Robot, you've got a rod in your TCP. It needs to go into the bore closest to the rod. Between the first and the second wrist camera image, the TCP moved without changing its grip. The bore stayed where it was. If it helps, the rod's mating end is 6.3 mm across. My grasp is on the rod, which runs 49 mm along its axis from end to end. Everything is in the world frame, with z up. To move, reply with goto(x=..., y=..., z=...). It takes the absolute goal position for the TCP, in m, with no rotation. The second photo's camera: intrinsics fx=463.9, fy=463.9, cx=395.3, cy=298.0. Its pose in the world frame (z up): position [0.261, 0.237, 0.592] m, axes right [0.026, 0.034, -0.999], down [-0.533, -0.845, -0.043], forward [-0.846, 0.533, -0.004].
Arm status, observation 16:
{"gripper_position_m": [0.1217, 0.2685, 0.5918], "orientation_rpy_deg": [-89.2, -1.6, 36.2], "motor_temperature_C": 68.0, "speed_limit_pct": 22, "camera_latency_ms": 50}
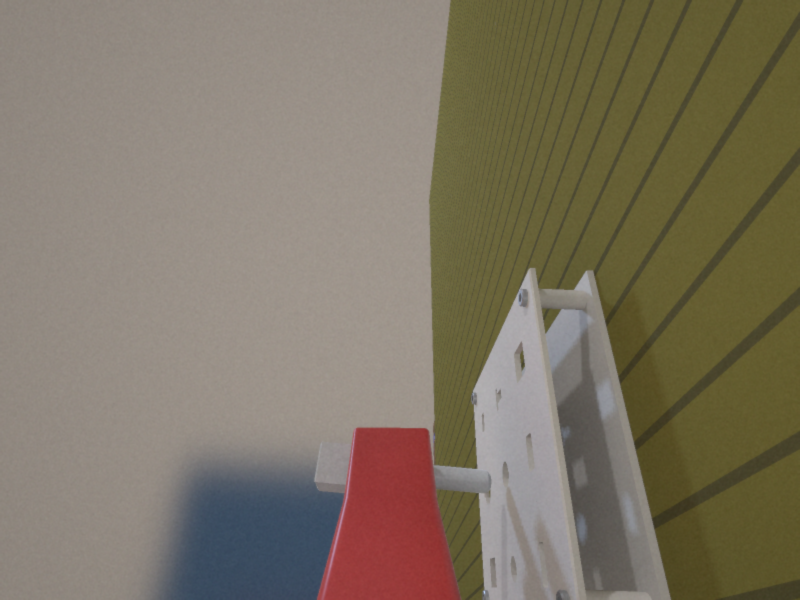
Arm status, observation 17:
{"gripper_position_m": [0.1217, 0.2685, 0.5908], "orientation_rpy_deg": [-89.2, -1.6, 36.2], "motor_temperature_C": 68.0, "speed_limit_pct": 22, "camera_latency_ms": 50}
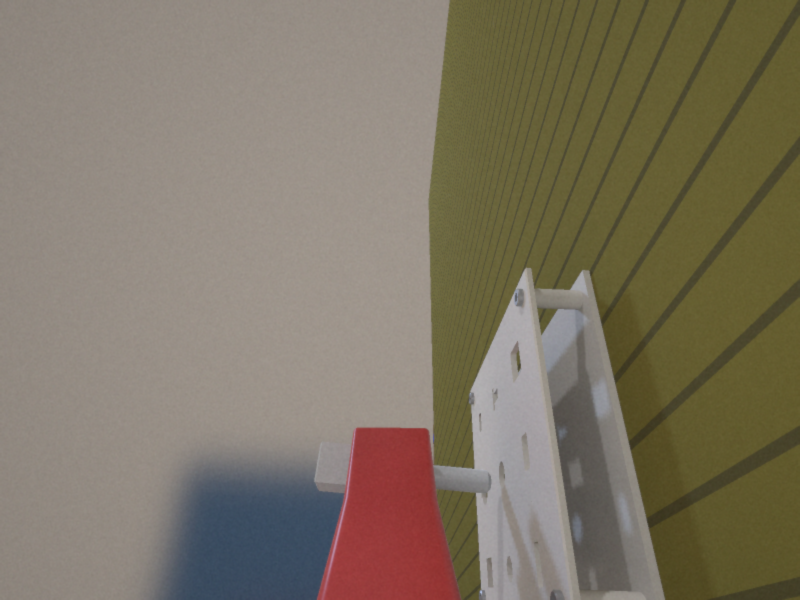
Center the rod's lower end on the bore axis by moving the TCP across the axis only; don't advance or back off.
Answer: goto(x=0.1244, y=0.2700, z=0.5908)
